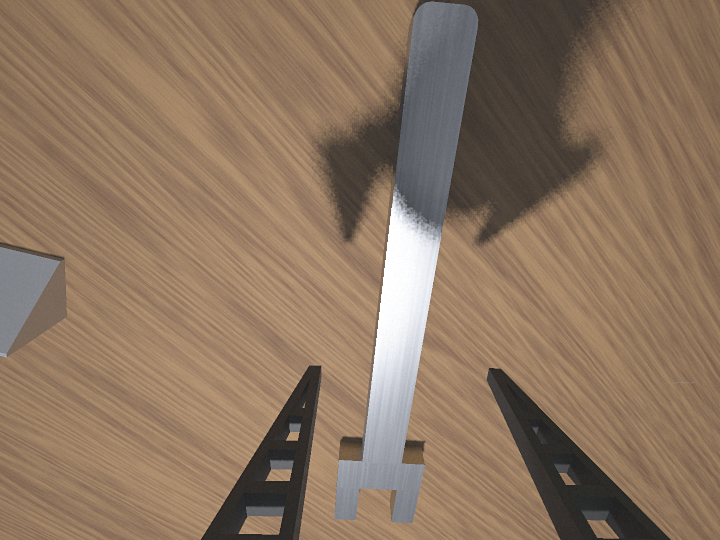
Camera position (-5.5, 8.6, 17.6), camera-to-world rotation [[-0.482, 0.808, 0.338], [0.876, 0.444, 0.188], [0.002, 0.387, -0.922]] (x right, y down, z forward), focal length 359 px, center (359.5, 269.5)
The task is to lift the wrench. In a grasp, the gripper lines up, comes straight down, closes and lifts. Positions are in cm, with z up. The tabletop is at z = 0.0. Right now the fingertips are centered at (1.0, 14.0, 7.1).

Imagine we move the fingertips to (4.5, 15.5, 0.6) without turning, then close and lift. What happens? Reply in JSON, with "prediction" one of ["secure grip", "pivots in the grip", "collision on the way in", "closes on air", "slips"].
{"prediction": "secure grip"}
